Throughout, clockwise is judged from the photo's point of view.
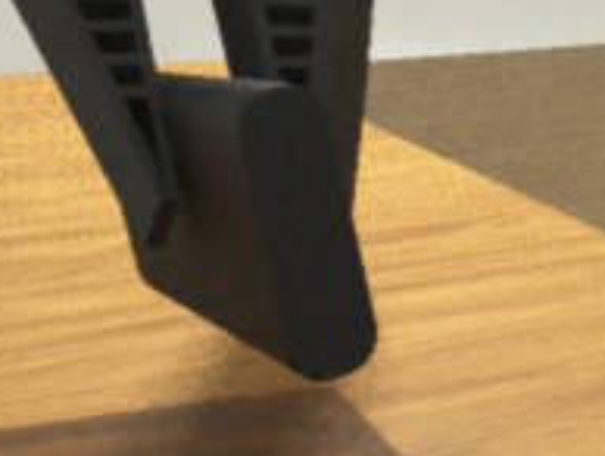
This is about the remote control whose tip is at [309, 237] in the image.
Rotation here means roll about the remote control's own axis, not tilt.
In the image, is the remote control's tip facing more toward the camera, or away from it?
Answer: toward
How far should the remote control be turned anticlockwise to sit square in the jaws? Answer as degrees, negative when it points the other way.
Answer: -15
